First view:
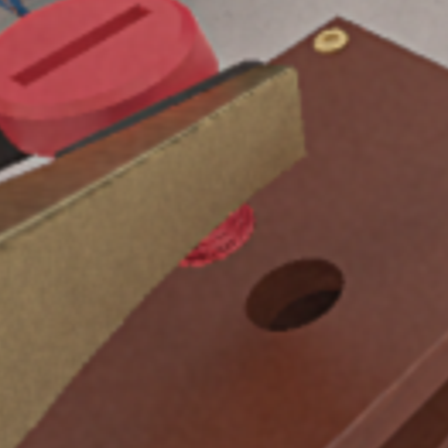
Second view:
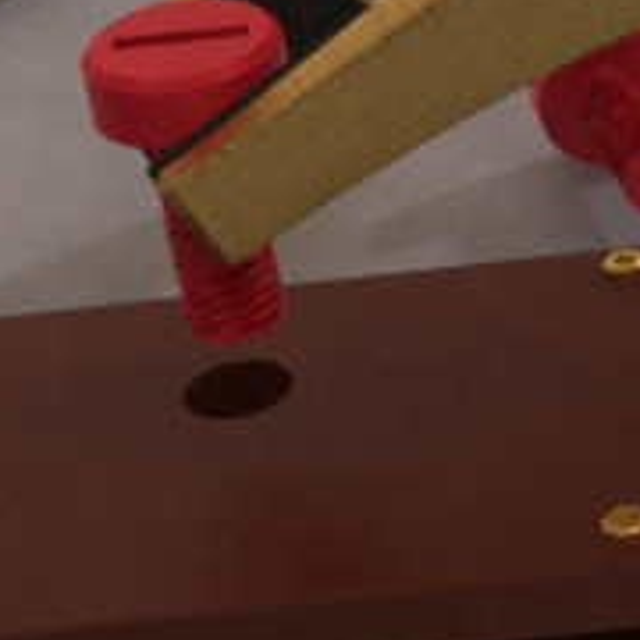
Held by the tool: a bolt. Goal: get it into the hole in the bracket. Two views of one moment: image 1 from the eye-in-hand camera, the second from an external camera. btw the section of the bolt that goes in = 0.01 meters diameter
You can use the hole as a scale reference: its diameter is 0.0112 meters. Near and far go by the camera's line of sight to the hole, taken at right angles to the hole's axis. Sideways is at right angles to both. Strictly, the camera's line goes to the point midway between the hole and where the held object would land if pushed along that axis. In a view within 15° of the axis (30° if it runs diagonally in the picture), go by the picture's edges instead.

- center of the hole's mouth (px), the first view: (295, 293)
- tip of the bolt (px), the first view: (210, 234)
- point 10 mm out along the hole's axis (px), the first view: (266, 246)
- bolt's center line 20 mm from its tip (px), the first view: (134, 120)
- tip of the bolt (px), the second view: (236, 318)
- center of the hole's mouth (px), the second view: (237, 389)
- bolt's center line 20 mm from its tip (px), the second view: (200, 141)
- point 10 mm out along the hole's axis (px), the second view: (219, 305)
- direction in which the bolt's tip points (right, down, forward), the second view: [0.08, 0.87, 0.49]
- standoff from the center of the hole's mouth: 11 mm
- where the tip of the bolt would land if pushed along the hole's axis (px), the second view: (257, 416)
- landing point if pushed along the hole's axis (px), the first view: (246, 289)

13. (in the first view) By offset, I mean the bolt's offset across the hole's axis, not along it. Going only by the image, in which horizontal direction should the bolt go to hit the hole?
Rightward

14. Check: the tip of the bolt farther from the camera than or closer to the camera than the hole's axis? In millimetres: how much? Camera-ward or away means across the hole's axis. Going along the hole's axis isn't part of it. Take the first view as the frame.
4 mm farther

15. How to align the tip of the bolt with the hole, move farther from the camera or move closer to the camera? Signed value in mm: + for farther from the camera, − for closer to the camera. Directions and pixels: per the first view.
-4
